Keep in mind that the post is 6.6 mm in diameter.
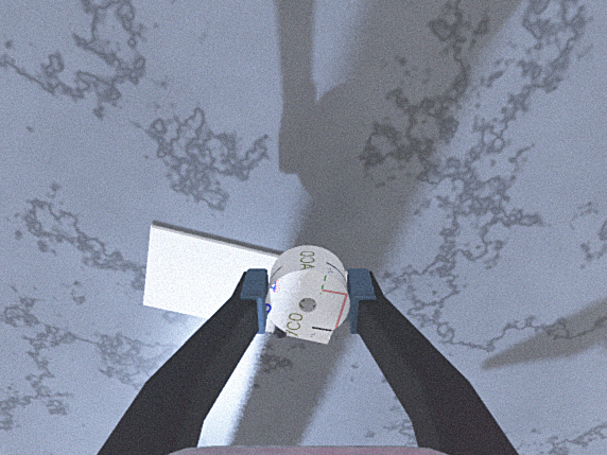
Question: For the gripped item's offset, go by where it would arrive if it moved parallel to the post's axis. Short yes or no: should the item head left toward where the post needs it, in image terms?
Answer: Yes

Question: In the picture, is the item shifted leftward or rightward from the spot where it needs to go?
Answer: It's shifted rightward.

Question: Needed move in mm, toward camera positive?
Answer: -35.0 mm

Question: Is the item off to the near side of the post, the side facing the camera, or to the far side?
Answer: near
